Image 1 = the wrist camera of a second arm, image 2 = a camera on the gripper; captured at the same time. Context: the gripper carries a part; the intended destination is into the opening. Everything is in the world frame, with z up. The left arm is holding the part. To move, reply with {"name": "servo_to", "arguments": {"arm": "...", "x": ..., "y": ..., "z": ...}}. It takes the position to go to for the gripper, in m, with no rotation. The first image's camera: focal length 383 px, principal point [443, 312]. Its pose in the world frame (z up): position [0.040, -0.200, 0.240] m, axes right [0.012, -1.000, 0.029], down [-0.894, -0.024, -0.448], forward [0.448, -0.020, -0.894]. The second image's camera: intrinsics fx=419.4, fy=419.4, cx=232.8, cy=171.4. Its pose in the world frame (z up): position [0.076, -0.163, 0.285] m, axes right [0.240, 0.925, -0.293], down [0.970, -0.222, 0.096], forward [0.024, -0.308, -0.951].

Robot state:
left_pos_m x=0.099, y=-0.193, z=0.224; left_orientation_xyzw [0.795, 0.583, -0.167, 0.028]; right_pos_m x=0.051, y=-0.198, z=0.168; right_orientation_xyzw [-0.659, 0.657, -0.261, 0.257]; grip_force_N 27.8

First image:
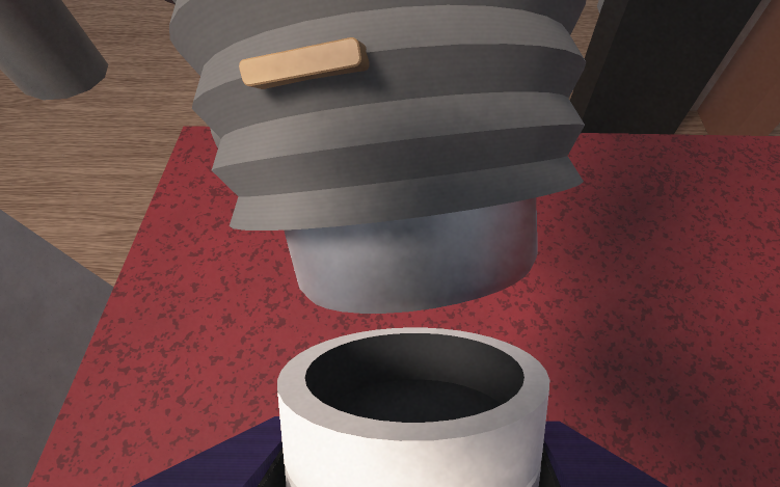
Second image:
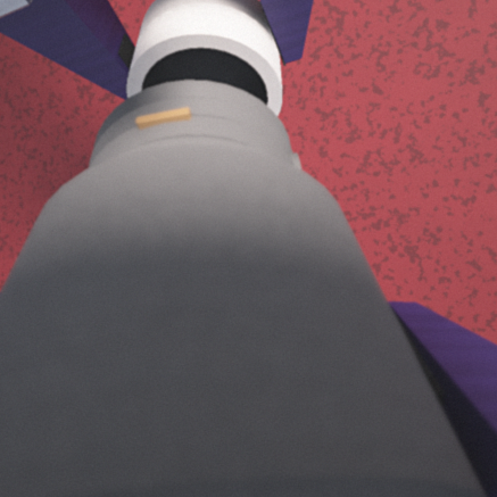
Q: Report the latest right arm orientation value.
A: [-0.659, 0.657, -0.261, 0.257]
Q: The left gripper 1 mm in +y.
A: {"name": "servo_to", "arguments": {"arm": "left", "x": 0.099, "y": -0.192, "z": 0.224}}
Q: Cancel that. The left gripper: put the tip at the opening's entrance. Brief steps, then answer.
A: Now at x=0.099, y=-0.193, z=0.224
Move by x=-0.009, y=0.000, z=-0.012
x: 0.099 - 0.009 = 0.090
y: -0.193 + 0.000 = -0.193
z: 0.224 - 0.012 = 0.212
Answer: {"name": "servo_to", "arguments": {"arm": "left", "x": 0.090, "y": -0.193, "z": 0.212}}
